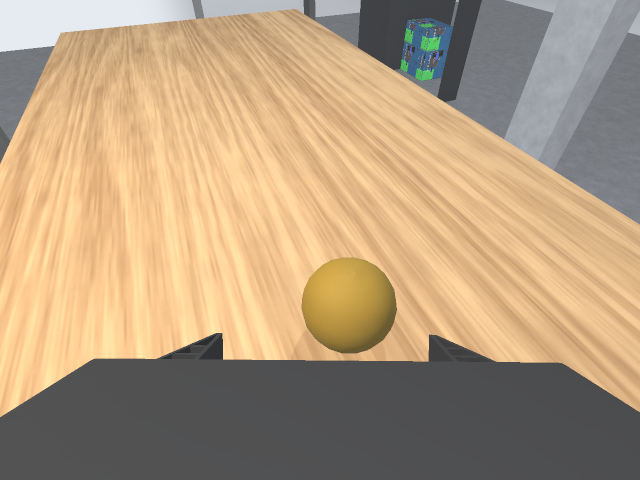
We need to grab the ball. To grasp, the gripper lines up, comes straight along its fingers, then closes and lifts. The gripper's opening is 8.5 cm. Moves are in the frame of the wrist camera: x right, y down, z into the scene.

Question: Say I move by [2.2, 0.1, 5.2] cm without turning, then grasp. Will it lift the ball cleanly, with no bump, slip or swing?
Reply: Yes.
